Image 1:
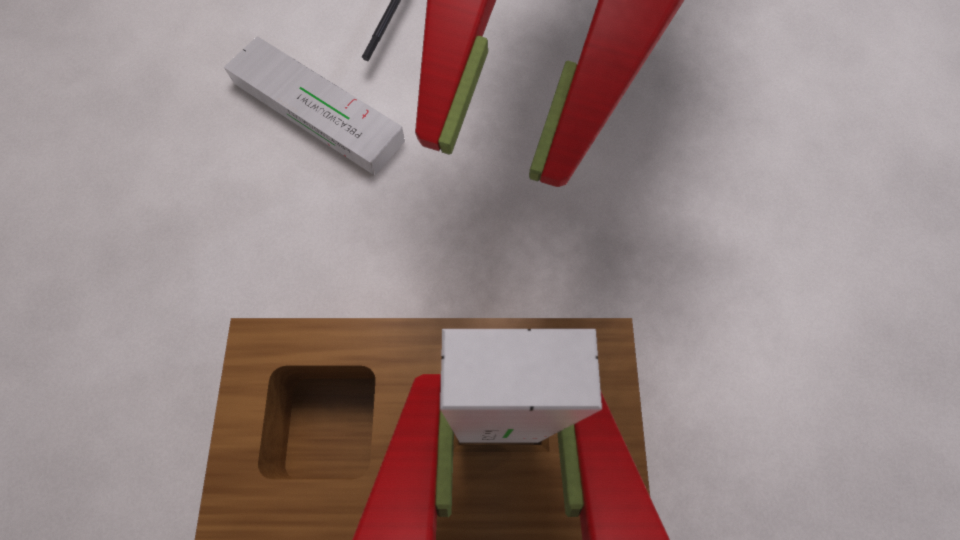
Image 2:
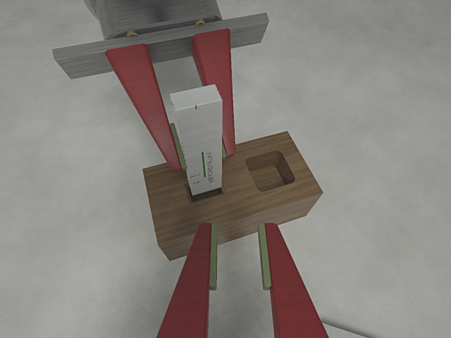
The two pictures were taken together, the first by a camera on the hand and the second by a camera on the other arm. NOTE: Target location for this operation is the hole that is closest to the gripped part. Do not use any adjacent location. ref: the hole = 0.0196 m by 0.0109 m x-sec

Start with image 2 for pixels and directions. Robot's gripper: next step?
It's lined up and straight, so push it straight in.
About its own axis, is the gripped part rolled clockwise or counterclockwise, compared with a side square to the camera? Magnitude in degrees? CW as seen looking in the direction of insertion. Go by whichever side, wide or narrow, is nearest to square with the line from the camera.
counterclockwise, 11 deg
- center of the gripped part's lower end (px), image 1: (498, 421)
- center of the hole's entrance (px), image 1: (499, 420)
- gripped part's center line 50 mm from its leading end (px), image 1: (510, 391)
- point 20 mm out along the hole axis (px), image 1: (503, 411)
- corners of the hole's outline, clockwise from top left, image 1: (458, 397), (540, 397), (542, 444), (458, 444)
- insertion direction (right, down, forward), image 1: [0.00, 0.36, 0.93]
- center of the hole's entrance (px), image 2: (205, 188)
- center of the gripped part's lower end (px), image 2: (205, 185)
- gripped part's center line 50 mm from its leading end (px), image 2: (199, 131)
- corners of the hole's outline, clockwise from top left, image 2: (187, 185), (217, 176), (223, 191), (191, 201)
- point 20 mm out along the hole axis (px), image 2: (203, 171)
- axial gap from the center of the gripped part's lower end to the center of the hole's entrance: 4 mm
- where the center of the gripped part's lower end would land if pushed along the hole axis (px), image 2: (205, 187)
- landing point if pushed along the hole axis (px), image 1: (498, 422)
